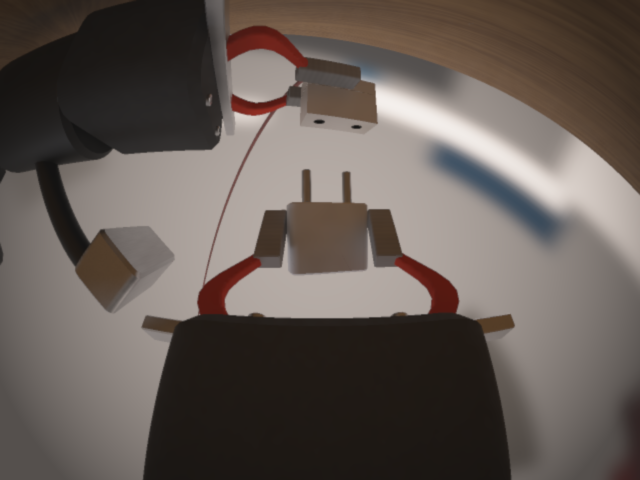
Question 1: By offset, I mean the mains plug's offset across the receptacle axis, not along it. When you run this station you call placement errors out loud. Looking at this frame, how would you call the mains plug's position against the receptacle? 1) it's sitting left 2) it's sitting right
1
